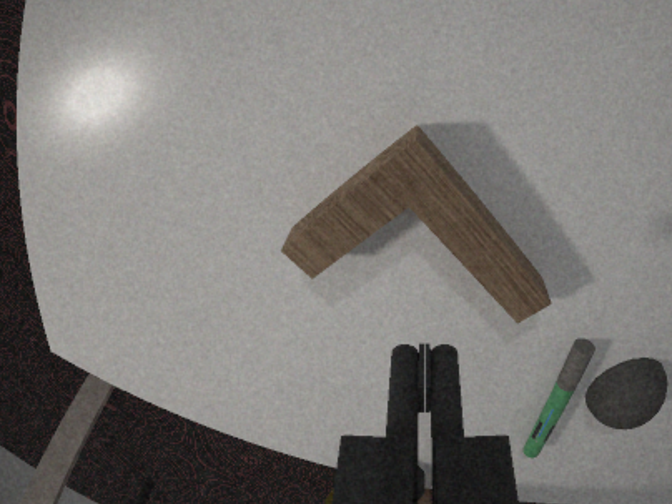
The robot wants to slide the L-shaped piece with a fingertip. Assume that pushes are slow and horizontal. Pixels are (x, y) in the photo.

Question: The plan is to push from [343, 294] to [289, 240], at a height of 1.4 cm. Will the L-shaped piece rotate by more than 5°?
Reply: Yes.
